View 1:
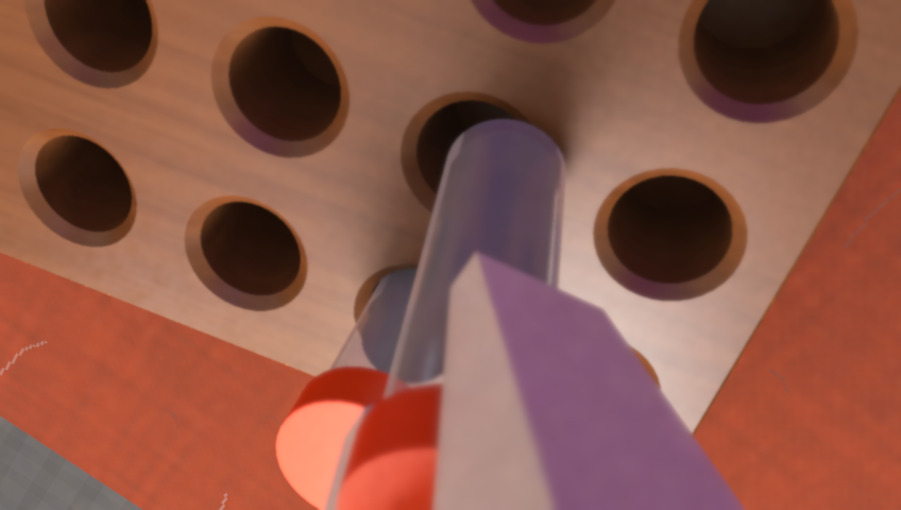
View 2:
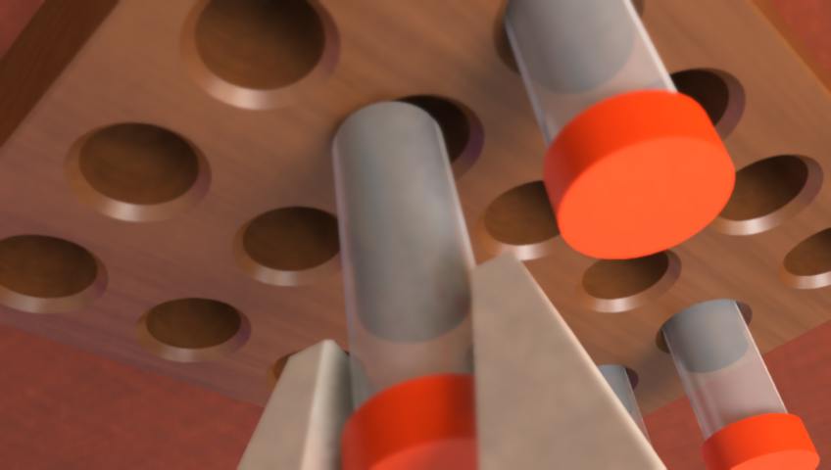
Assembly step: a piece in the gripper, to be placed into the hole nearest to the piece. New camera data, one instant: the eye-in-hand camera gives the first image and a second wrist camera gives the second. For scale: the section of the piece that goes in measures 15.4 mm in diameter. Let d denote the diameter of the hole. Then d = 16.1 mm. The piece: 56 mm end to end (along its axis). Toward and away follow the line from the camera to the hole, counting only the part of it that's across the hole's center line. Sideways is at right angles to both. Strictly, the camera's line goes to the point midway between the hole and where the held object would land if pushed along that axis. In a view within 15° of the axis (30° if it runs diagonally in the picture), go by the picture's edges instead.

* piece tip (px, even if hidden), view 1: [506, 168]
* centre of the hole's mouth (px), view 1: [472, 162]
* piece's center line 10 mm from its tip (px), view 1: [499, 211]
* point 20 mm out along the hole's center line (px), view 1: [435, 232]
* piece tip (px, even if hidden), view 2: [387, 145]
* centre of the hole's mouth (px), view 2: [416, 147]
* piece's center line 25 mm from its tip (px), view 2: [408, 267]
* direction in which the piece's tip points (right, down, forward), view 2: [-0.12, -0.65, 0.75]
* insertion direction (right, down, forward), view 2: [-0.14, -0.76, 0.63]
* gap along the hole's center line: 1 mm
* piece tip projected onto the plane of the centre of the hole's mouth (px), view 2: [386, 139]
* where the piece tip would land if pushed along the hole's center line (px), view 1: [507, 164]

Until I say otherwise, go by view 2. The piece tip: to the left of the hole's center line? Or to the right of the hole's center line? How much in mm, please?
left, 4 mm

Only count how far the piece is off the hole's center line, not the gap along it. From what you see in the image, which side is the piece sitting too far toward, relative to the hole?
The left

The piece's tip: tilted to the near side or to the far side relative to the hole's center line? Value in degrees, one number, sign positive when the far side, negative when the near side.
9

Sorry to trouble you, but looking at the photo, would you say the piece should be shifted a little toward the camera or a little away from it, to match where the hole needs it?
away

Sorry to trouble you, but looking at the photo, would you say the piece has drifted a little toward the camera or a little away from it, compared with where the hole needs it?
toward

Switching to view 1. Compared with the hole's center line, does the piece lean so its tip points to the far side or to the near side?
near side

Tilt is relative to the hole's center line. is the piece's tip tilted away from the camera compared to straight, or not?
no
